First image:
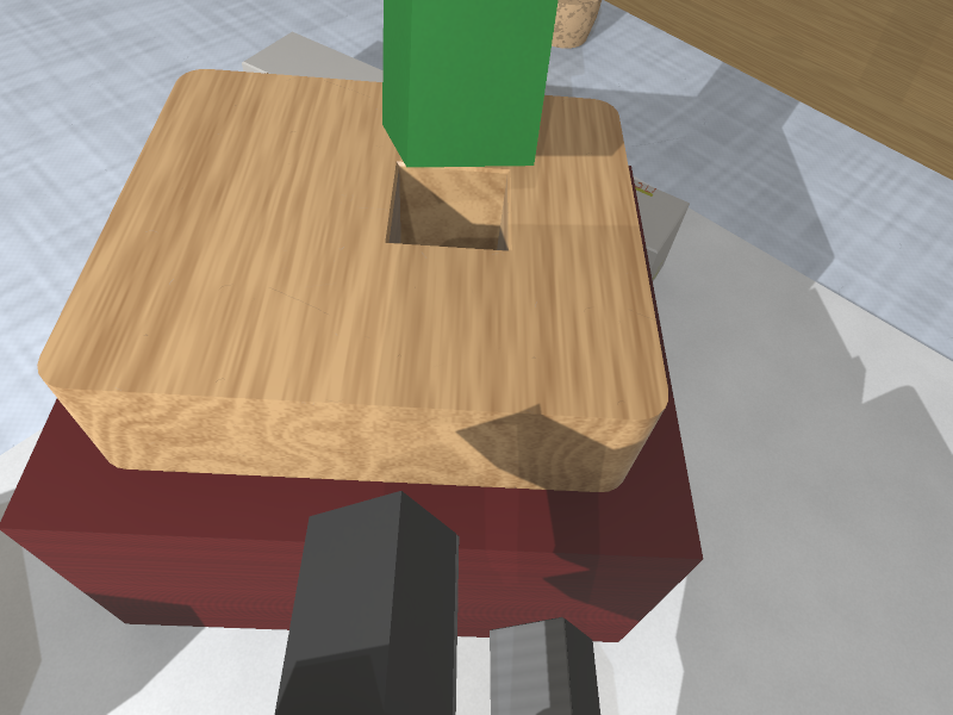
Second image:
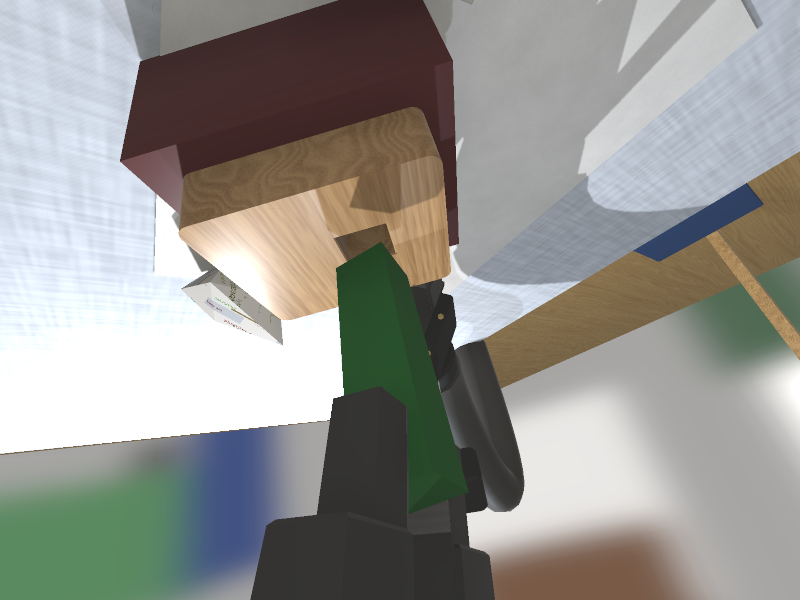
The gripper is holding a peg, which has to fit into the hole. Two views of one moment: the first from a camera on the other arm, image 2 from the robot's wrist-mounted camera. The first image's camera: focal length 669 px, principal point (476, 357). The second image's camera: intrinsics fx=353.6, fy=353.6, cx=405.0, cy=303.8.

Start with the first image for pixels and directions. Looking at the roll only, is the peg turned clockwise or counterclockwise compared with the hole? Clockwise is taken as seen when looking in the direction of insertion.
Counterclockwise
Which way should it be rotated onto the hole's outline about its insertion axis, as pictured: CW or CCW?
CW
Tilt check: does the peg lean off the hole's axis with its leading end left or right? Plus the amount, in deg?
Left, 1 degree
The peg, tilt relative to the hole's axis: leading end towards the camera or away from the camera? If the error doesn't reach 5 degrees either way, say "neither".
Towards
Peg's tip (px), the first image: (454, 144)
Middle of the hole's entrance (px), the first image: (451, 204)
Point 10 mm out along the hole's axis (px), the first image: (453, 164)
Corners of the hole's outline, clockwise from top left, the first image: (399, 163), (507, 171), (508, 248), (388, 240)
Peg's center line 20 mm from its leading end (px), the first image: (463, 27)
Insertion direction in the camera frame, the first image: [-0.07, 0.58, 0.81]
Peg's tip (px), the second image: (372, 272)
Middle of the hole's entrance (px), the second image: (367, 246)
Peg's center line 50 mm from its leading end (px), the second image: (388, 361)
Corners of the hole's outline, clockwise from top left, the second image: (335, 238), (386, 224), (395, 253), (350, 266)
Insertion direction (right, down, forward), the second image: [-0.22, -0.87, 0.44]
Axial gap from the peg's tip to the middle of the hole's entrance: 14.5 mm
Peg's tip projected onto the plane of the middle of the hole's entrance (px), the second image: (367, 246)
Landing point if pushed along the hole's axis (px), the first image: (451, 203)
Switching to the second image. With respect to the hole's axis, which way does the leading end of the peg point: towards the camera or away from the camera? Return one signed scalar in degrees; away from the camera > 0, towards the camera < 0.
18
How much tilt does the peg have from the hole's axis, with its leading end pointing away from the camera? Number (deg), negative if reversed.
18
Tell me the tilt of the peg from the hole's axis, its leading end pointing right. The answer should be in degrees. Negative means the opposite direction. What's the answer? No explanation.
1
